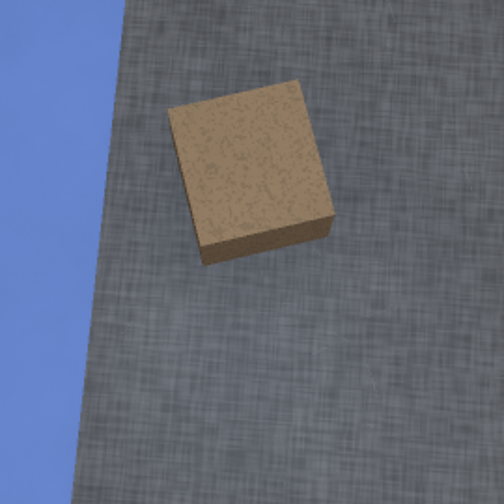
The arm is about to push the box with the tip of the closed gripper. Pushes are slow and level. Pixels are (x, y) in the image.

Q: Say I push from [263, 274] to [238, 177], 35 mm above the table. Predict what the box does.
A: It slides, and turns clockwise by about 10° (seen from above).

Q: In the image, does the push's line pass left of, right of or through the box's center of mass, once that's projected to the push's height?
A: Left of it
